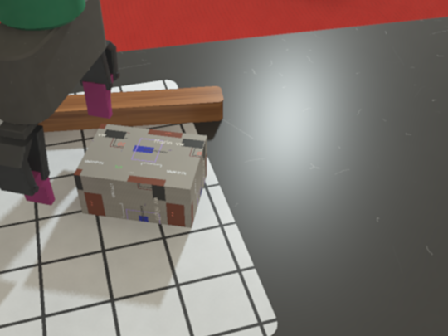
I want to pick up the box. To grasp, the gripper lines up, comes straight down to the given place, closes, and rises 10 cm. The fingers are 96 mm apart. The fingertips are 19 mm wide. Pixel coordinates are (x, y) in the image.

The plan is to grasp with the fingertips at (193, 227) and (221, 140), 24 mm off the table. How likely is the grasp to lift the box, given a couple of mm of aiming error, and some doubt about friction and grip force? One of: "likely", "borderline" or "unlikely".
borderline
